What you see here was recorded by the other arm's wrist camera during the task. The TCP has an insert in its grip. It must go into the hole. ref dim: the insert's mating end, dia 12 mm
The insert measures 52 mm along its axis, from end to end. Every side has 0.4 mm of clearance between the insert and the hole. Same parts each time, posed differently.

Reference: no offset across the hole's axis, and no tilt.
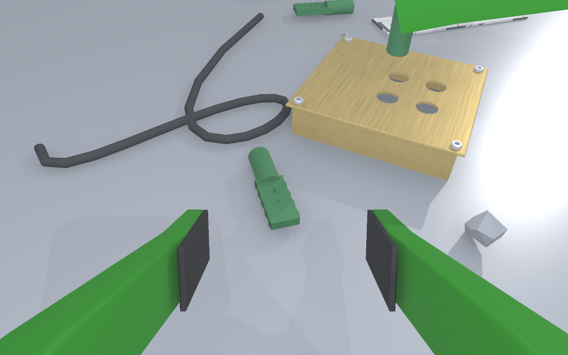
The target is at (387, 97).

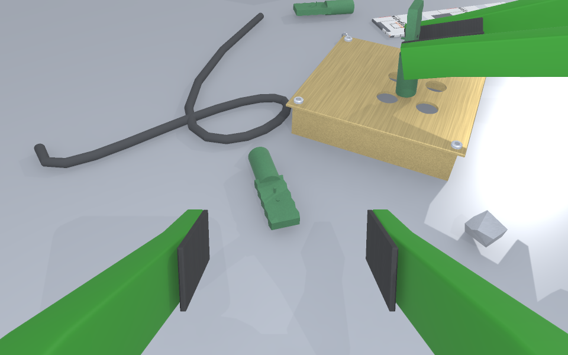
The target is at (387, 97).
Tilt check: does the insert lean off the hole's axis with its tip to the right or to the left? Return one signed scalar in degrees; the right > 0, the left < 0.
6

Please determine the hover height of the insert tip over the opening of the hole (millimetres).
2

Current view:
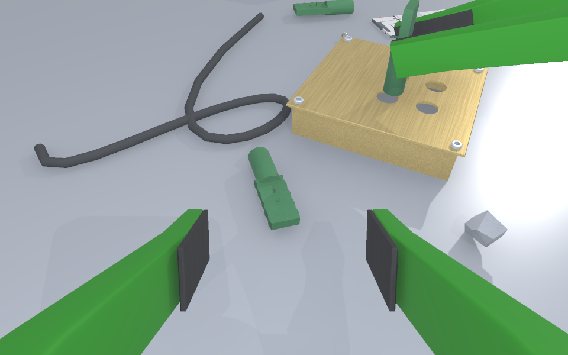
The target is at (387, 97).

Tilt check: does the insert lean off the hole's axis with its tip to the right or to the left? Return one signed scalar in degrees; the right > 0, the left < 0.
0

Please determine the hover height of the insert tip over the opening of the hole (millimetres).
3

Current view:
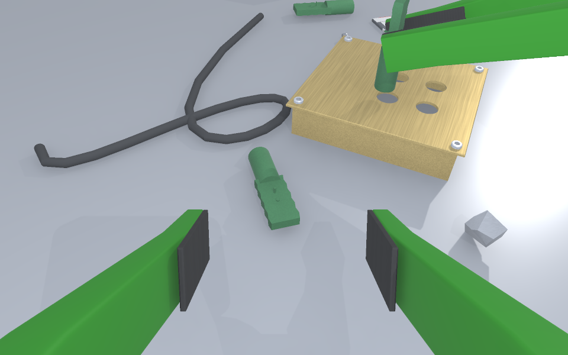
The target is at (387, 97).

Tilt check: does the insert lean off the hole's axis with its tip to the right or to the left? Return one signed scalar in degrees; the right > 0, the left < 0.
0

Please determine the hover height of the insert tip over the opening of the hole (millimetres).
6

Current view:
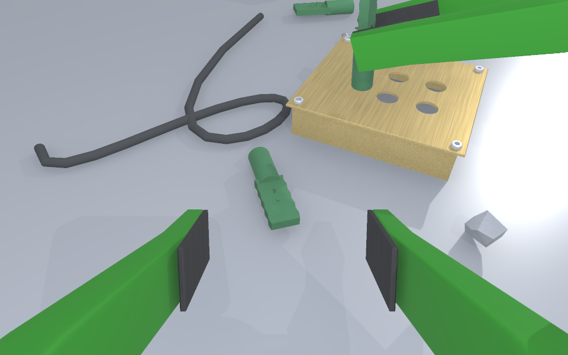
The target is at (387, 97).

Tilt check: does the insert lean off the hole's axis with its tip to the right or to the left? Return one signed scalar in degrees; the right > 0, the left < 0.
4

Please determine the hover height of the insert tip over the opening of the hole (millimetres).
11

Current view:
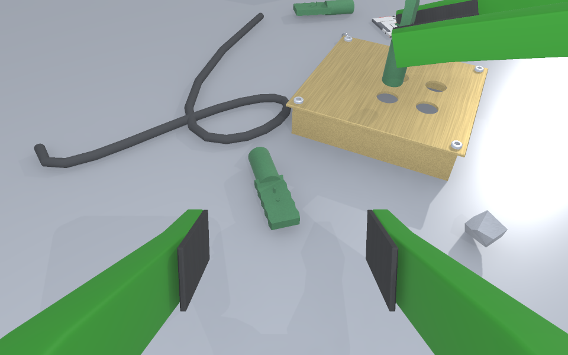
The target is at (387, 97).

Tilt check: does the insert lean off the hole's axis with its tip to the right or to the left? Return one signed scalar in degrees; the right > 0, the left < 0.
-2

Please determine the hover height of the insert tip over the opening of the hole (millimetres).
11

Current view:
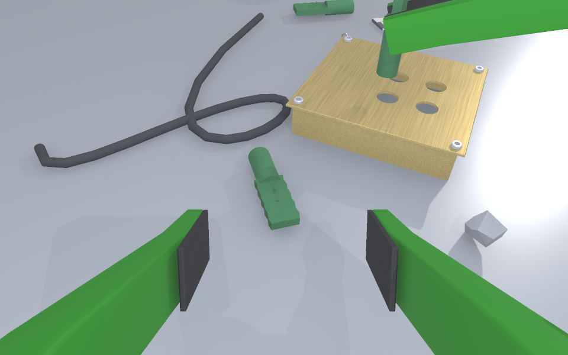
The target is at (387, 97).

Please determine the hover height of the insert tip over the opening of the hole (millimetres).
14

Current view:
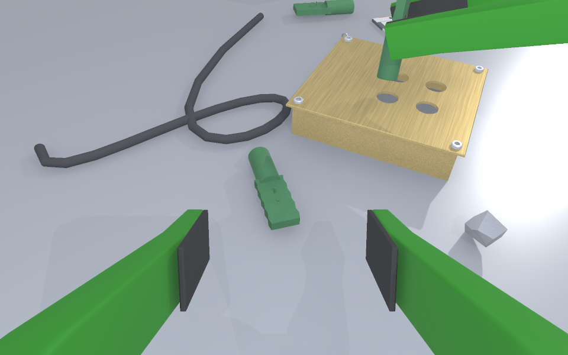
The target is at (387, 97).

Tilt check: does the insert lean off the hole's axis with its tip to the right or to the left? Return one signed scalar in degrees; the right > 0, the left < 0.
-1

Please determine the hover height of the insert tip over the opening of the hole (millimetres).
10
